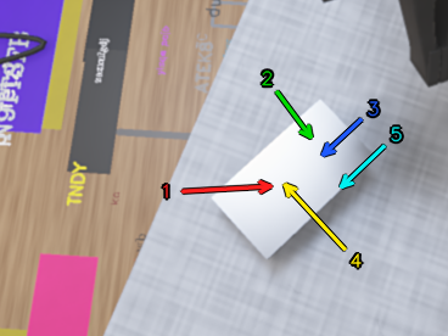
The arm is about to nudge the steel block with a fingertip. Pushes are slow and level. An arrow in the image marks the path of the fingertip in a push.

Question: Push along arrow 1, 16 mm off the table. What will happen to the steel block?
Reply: It slides, and turns counterclockwise by about 25° (seen from above).
